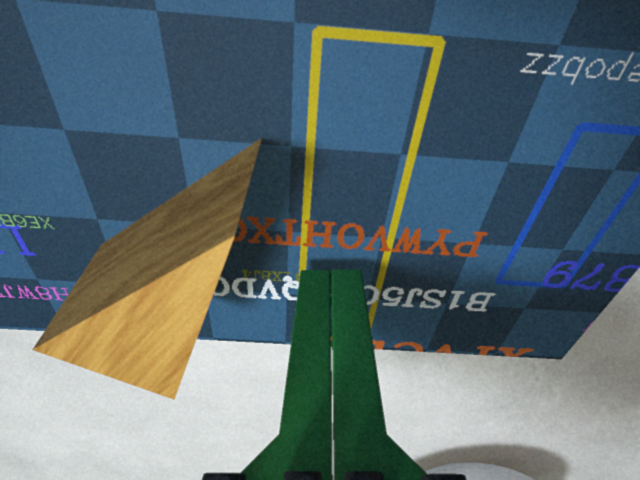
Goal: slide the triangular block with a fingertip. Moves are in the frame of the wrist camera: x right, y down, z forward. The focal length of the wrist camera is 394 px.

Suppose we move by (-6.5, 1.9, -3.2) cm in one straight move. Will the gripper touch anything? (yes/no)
yes
